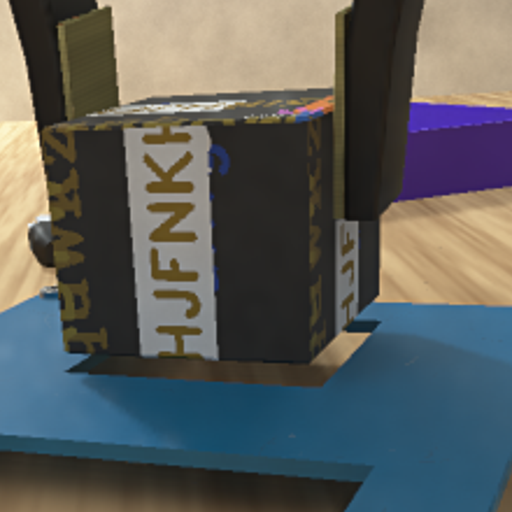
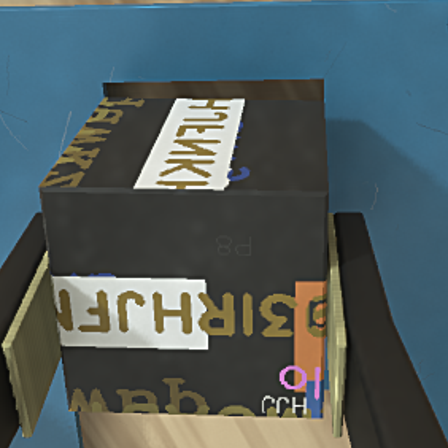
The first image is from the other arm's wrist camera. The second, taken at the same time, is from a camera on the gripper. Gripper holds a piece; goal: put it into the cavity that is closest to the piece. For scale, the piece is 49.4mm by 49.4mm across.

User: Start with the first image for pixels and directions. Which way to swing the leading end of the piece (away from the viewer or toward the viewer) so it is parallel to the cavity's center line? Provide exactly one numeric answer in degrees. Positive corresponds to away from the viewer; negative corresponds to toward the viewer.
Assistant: -1
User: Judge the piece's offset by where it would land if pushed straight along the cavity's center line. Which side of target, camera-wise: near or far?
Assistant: Near.
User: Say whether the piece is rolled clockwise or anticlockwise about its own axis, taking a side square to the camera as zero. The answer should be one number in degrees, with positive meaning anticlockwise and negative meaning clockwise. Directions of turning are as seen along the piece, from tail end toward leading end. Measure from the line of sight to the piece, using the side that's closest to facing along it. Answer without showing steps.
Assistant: -21
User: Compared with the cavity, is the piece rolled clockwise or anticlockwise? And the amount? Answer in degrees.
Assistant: Clockwise, 1°
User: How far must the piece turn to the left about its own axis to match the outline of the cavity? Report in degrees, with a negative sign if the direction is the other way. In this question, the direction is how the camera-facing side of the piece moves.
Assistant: -1
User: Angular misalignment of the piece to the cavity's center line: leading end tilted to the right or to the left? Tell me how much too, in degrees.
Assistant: Right, 1°
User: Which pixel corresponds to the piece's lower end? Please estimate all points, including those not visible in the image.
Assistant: x=228, y=324
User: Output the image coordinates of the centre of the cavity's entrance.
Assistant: x=230, y=345
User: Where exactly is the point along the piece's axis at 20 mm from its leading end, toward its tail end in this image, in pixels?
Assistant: x=223, y=223
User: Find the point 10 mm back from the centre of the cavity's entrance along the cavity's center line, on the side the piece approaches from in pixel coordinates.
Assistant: x=229, y=296
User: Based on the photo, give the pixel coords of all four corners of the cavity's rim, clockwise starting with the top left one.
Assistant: x=63, y=372, x=159, y=312, x=382, y=320, x=320, y=388
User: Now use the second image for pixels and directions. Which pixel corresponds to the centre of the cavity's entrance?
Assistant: x=218, y=180
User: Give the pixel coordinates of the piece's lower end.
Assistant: x=217, y=195
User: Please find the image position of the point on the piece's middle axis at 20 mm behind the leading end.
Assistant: x=205, y=243
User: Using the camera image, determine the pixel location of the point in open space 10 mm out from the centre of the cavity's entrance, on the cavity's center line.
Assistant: x=214, y=201
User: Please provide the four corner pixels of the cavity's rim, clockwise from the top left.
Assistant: x=102, y=82, x=324, y=78, x=325, y=271, x=123, y=273
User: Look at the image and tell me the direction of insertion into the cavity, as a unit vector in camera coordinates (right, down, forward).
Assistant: [0.02, -0.31, 0.95]
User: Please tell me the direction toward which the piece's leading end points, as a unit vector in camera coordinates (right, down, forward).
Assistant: [0.04, -0.34, 0.94]
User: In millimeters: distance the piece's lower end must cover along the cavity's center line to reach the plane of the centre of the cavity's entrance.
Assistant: 4.6 mm
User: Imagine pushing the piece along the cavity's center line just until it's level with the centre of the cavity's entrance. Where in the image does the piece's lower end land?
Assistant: x=219, y=185
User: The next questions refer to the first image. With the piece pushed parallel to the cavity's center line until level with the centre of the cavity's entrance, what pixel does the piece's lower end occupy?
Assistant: x=228, y=347
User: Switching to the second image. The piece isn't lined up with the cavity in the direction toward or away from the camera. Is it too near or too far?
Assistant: Too far
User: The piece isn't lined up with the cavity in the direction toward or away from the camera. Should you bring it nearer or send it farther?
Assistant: Nearer
